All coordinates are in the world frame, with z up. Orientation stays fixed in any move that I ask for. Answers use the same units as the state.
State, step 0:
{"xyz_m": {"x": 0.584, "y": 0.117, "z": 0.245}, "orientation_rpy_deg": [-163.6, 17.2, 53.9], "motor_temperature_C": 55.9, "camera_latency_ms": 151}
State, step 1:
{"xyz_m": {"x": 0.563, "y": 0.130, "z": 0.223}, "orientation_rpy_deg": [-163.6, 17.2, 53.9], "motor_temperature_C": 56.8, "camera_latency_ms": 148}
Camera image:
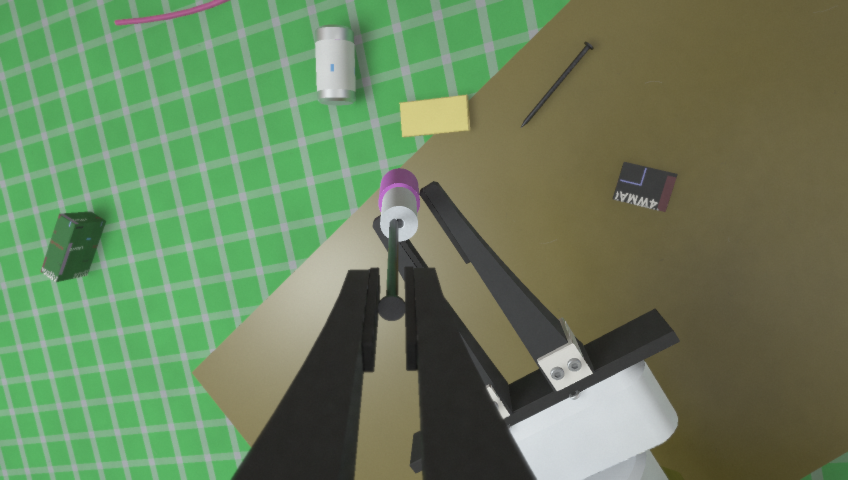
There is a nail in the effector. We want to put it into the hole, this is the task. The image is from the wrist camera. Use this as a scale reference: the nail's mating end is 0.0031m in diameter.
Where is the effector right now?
{"x": 0.563, "y": 0.130, "z": 0.223}

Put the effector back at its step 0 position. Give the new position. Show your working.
Now at {"x": 0.563, "y": 0.130, "z": 0.223}
Move by {"x": 0.021, "y": -0.013, "z": 0.022}
x: 0.563 + 0.021 = 0.584
y: 0.130 - 0.013 = 0.117
z: 0.223 + 0.022 = 0.245
=> {"x": 0.584, "y": 0.117, "z": 0.245}

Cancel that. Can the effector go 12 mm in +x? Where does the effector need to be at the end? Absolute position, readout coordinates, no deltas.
{"x": 0.575, "y": 0.130, "z": 0.223}
